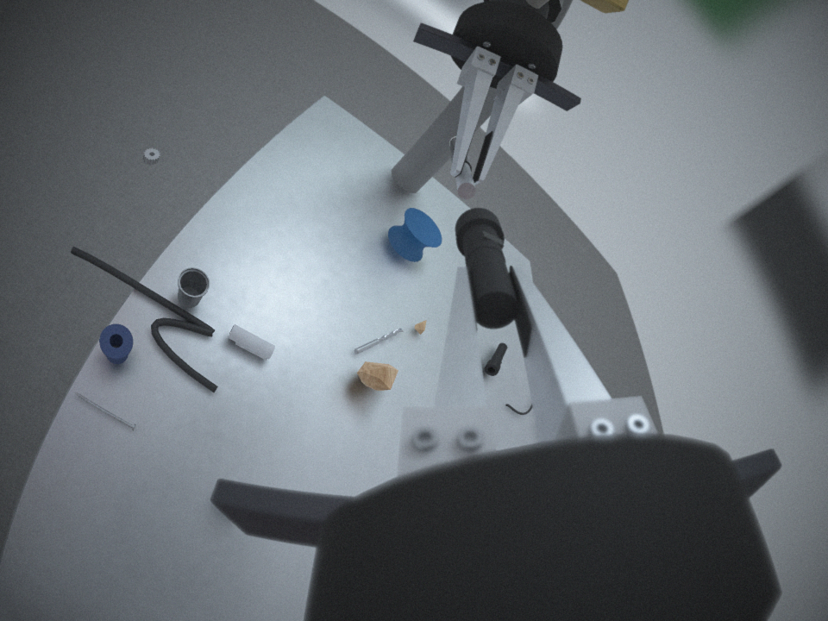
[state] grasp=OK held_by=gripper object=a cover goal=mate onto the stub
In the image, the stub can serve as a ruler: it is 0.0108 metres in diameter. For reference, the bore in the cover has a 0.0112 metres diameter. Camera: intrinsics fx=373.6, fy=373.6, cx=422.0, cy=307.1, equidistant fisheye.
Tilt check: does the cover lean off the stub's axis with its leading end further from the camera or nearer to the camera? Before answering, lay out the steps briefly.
Leading end at [477, 228]
50 mm back along its center line: [490, 286]
If it were straight, that would be at [490, 292]
The difference has a component of 6.4 px nearer to the camera
At about 2.24 px/mm, that's 6.4 / 2.24 = 2.9 mm
Its back end leans asin(2.9 / 50) = 3° that way, so its leading end points further from the camera
Answer: further
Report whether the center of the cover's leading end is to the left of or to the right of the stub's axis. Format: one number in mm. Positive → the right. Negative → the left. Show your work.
Leading end at [477, 228], stub at [466, 191]
Gap along the axis ≈ 51.3 mm
Pushed straight on, it lands at [469, 189]
Its miss has a component of 3.0 px to the right
Scale that way ≈ 1.69 px/mm
Offset = 3.0 / 1.69 = 1.8 mm
Answer: 1.8
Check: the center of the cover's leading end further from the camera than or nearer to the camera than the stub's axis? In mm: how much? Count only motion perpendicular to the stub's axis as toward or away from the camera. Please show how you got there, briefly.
Leading end at [477, 228], stub at [466, 191]
Gap along the axis ≈ 51.3 mm
Pushed straight on, it lands at [469, 189]
Its miss has a component of 1.4 px nearer to the camera
Scale that way ≈ 1.56 px/mm
Offset = 1.4 / 1.56 = 0.9 mm
Answer: nearer, 0.9 mm
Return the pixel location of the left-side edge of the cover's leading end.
[455, 232]
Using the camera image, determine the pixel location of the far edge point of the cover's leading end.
[481, 248]
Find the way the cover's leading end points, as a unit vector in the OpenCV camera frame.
[0.04, -0.59, 0.81]
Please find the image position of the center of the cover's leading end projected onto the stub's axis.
[474, 230]
